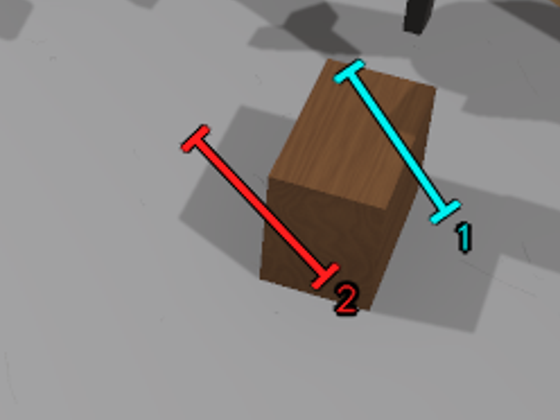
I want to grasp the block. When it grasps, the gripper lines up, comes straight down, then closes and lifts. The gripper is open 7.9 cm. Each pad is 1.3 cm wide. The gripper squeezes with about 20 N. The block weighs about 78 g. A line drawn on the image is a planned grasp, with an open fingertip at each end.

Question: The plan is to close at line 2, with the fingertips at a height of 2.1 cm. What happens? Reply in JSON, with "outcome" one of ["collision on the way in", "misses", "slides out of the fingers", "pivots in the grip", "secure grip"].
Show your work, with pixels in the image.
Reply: Open fingertips: [195, 138] and [325, 276]
Way in: clear.
The fingers overlap it by 2.9 cm from their tips.
They meet a corner or a slope.
That's too steep for friction to hold.
Answer: {"outcome": "slides out of the fingers"}
